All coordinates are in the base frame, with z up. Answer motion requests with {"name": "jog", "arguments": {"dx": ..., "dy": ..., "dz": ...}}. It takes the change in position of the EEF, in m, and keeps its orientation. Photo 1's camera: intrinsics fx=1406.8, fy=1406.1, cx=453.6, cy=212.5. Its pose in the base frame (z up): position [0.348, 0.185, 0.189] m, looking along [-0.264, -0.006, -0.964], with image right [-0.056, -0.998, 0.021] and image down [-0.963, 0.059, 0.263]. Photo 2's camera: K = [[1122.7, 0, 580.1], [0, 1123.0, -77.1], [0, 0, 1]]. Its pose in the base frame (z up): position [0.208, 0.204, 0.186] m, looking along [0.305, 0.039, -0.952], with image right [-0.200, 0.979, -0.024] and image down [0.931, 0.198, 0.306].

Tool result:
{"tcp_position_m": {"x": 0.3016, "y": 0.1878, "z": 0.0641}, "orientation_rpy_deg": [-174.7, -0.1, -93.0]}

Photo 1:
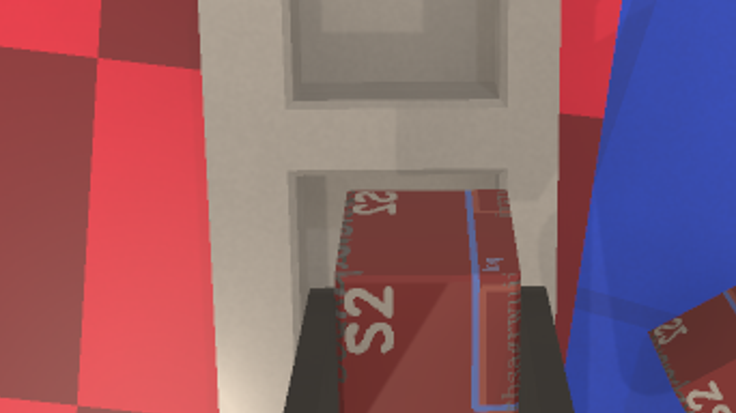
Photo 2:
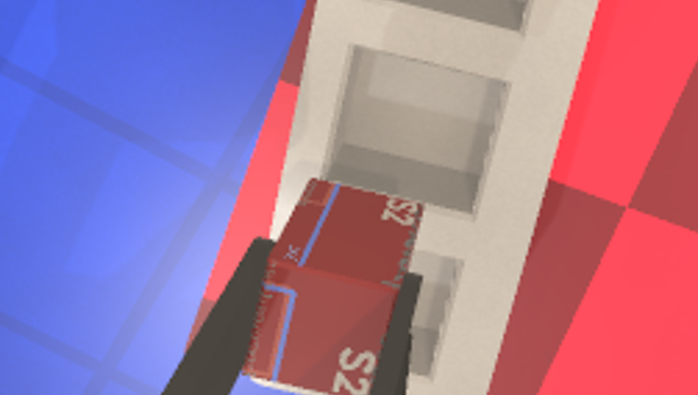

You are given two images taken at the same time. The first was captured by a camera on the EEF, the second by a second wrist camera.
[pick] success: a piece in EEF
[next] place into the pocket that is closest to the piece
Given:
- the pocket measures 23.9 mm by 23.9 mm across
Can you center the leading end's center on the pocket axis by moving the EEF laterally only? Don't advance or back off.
{"name": "jog", "arguments": {"dx": -0.0073, "dy": 0.0038, "dz": 0.0000}}
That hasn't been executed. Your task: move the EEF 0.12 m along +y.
{"name": "jog", "arguments": {"dx": 0.0000, "dy": 0.1200, "dz": 0.0000}}
